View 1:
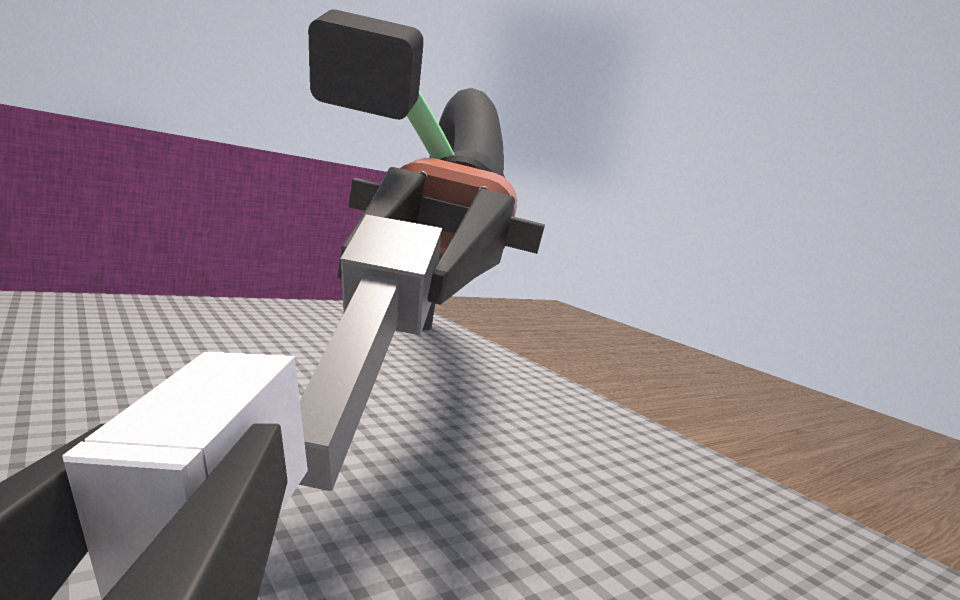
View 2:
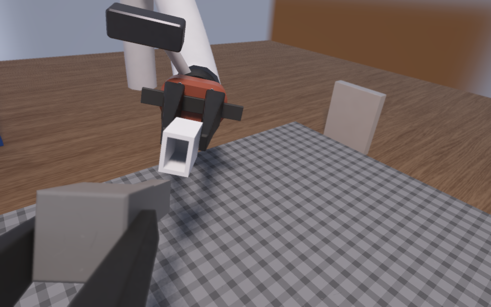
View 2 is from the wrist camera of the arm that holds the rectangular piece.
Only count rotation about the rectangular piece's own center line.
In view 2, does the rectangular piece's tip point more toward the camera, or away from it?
away

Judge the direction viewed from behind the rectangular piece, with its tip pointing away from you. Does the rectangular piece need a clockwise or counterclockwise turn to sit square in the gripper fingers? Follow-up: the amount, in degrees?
counterclockwise, 3°

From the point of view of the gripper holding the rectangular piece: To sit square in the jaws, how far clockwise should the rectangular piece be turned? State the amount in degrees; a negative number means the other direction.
-3

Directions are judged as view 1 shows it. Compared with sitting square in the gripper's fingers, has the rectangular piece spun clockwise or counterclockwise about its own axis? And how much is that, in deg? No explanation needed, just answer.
counterclockwise, 3°
